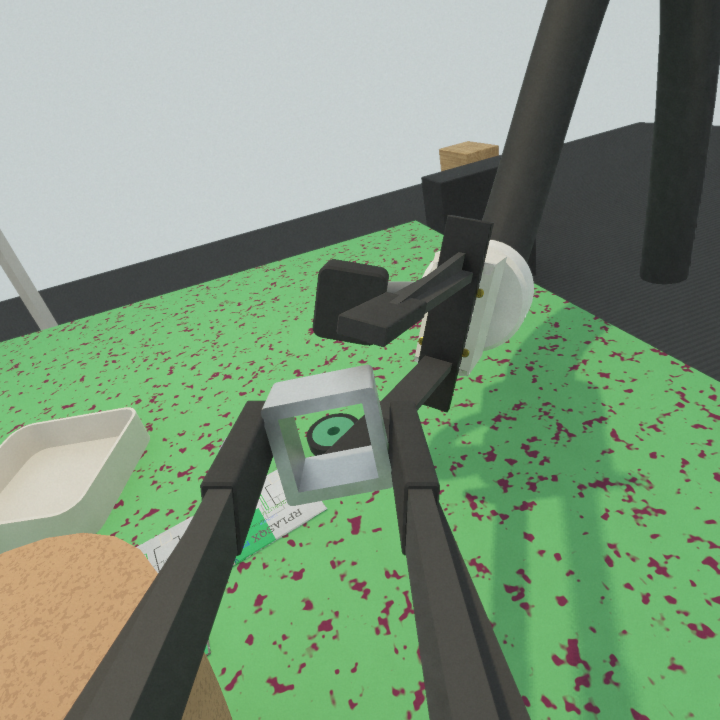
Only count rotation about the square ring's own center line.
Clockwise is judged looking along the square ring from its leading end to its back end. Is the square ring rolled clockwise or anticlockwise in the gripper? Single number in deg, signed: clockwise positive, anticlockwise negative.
12
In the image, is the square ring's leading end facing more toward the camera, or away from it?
away
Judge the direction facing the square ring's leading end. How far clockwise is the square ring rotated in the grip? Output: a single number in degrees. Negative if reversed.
12
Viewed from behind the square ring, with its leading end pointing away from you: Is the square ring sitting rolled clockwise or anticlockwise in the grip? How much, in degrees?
anticlockwise, 12°
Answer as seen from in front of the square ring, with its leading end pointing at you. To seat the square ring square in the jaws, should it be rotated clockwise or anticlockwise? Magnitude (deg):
anticlockwise, 12°
